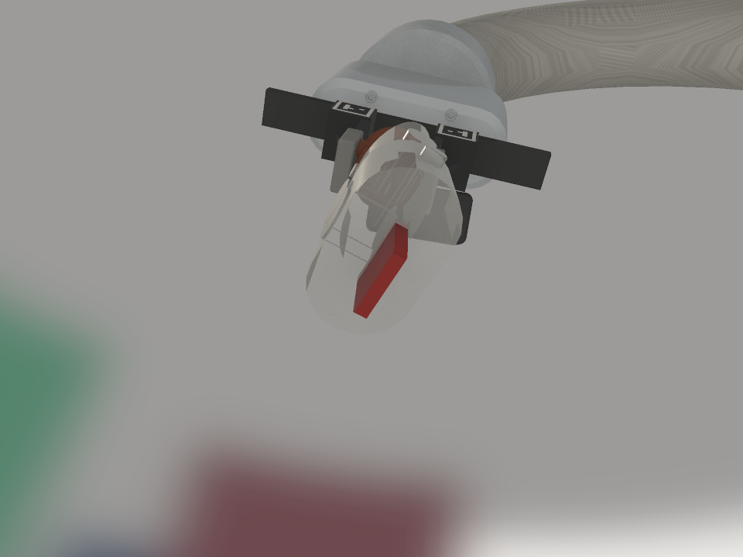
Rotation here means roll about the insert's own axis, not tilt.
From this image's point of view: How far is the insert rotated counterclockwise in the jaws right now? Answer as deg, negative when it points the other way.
-19
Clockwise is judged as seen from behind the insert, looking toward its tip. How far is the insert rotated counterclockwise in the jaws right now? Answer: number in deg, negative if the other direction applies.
+19
